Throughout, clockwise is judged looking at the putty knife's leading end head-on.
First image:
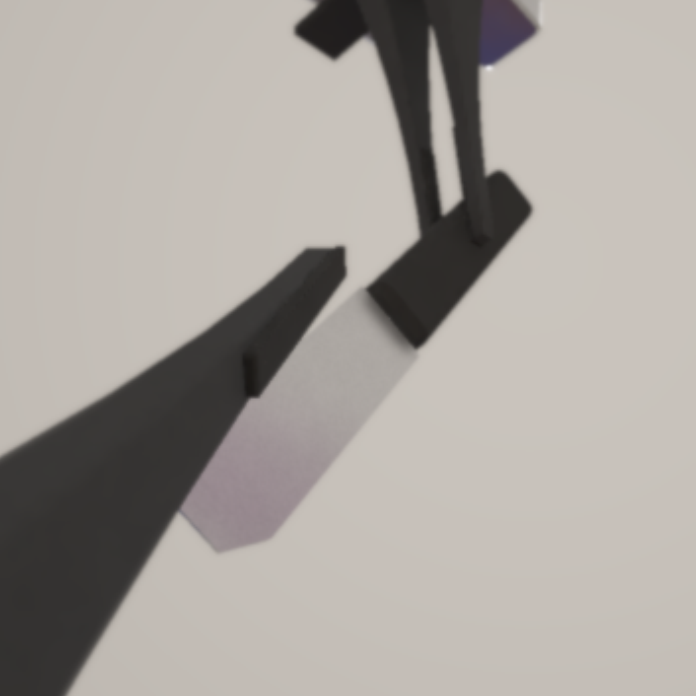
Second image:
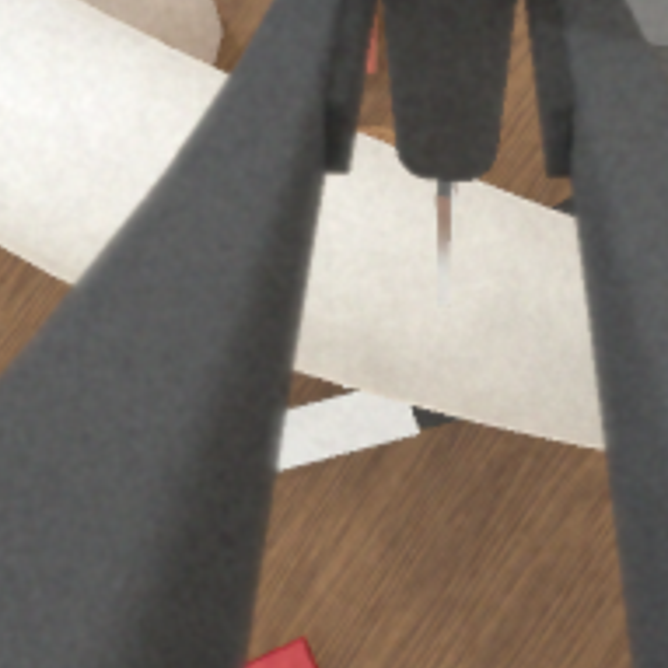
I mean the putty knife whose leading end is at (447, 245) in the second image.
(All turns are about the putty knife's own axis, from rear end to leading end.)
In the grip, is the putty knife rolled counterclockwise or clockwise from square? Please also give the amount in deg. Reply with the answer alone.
Counterclockwise, 3°

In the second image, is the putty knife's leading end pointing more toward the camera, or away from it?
Away
